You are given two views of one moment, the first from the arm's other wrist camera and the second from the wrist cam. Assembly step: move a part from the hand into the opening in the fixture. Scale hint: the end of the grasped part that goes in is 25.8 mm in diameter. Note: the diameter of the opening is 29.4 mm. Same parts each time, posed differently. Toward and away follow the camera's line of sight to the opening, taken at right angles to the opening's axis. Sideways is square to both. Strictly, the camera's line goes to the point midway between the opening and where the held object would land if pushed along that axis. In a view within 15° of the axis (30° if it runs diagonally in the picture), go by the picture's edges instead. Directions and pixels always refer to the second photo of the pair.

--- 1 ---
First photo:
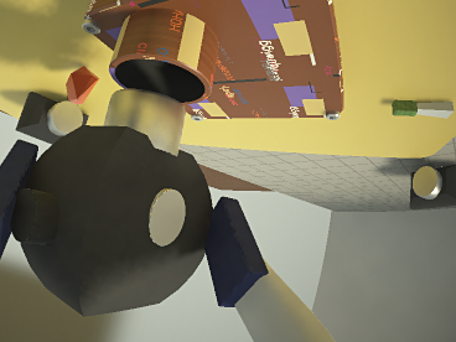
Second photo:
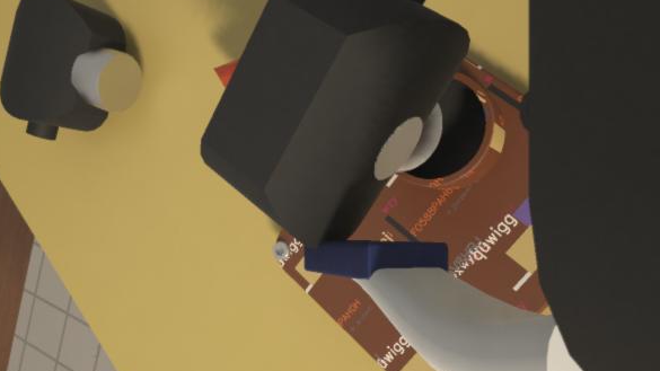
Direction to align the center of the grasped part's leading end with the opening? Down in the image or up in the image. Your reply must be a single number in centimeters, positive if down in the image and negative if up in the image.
-0.38
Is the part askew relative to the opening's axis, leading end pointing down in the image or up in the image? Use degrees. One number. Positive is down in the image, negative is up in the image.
-4
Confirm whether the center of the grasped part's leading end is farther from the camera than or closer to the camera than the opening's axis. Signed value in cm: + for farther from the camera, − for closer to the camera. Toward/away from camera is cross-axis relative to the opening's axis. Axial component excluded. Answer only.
0.72
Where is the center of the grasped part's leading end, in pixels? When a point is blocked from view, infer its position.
(399, 127)
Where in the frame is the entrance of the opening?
(432, 128)
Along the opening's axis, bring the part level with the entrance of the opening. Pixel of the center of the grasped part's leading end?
(404, 129)
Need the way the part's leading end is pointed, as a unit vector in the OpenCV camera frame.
[0.57, -0.04, 0.82]

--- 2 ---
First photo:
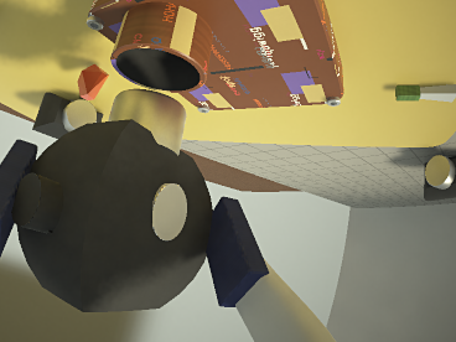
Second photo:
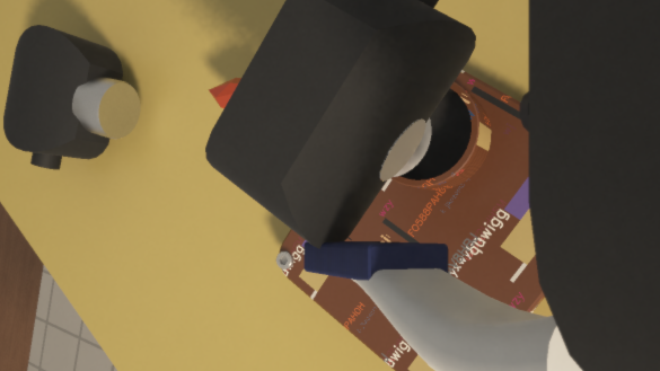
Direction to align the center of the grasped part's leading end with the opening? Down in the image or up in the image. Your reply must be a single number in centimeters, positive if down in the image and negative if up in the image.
-0.46
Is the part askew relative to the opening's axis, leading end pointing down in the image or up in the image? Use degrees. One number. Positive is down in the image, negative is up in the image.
2
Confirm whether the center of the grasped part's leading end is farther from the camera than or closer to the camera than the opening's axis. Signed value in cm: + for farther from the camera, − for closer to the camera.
0.52
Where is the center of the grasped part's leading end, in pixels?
(387, 134)
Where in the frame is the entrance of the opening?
(421, 131)
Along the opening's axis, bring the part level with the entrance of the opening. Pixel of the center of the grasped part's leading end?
(399, 139)
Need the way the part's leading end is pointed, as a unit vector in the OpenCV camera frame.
[0.47, 0.00, 0.88]

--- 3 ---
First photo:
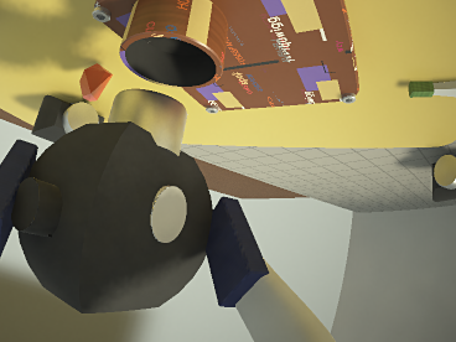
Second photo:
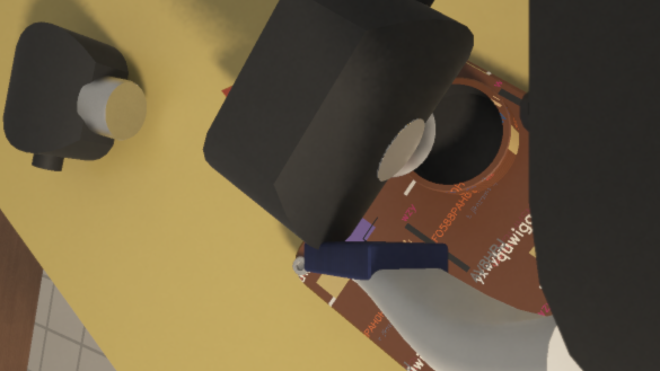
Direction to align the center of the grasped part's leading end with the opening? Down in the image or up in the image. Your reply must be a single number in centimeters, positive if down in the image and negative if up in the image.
-0.71
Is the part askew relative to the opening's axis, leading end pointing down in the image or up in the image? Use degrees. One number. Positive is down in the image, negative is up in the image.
0
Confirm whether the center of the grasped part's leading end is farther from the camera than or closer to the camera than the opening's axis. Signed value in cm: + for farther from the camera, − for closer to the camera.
1.23
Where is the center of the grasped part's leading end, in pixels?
(392, 133)
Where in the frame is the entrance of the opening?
(449, 134)
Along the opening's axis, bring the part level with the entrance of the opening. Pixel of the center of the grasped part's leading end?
(402, 138)
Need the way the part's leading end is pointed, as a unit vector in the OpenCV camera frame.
[0.51, 0.00, 0.86]

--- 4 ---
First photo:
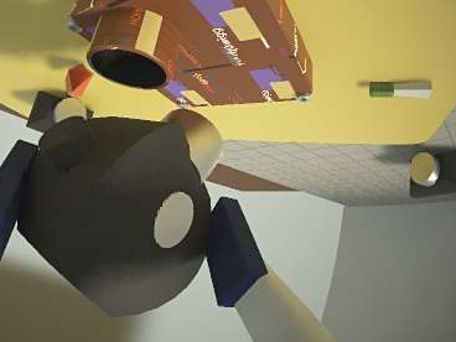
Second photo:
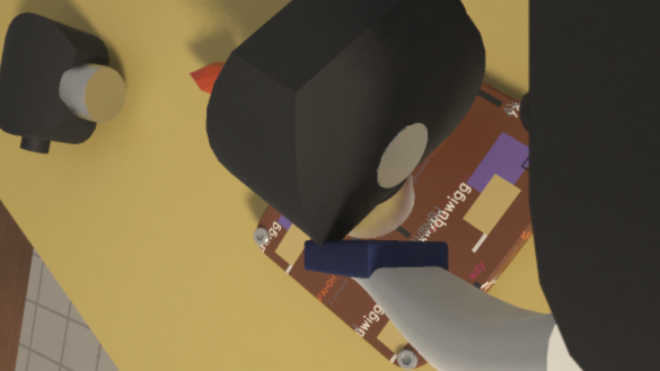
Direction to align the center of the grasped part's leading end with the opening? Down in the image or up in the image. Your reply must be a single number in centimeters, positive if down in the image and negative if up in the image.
-2.81
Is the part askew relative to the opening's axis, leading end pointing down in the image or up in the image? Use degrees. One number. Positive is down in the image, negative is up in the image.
32
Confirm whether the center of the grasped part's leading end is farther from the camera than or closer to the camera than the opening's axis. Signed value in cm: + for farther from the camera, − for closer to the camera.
-1.14
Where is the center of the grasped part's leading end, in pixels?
(369, 201)
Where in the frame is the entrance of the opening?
(386, 108)
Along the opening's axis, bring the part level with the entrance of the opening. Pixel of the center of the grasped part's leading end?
(389, 204)
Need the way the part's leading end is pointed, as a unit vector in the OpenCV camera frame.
[0.28, 0.50, 0.82]

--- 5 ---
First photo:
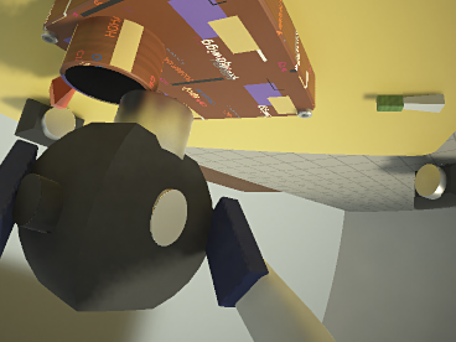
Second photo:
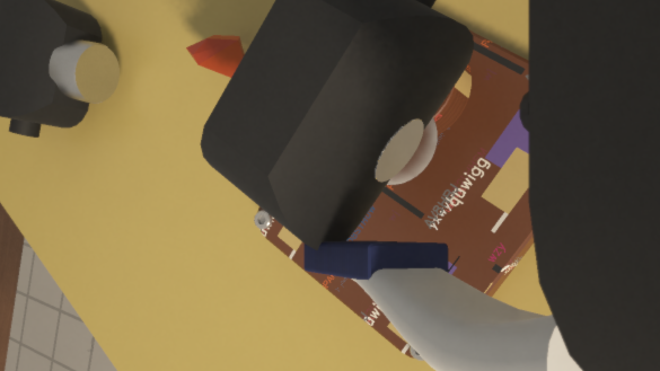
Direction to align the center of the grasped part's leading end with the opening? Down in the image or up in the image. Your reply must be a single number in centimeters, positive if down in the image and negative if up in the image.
-1.68
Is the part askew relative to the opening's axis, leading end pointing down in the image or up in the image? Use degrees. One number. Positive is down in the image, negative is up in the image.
3
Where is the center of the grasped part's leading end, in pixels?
(394, 141)
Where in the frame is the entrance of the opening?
(398, 76)
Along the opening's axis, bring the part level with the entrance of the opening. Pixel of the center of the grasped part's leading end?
(395, 141)
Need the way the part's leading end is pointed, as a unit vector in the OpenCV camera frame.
[0.53, 0.06, 0.85]

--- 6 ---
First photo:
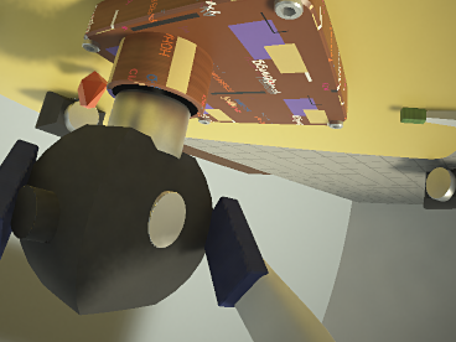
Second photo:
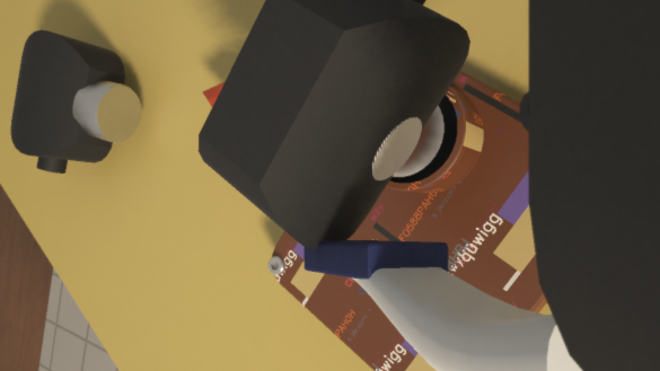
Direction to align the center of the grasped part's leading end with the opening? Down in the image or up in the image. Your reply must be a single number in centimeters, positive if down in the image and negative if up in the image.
-0.07
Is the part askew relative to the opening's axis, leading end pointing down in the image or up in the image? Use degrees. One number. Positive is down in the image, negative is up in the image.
0
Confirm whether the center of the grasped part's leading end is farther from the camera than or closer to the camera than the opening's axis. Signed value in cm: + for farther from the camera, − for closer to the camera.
0.14
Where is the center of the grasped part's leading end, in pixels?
(401, 132)
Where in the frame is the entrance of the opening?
(406, 132)
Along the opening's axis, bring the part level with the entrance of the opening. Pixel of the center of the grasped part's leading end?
(401, 132)
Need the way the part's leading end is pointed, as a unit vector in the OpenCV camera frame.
[0.59, 0.00, 0.81]
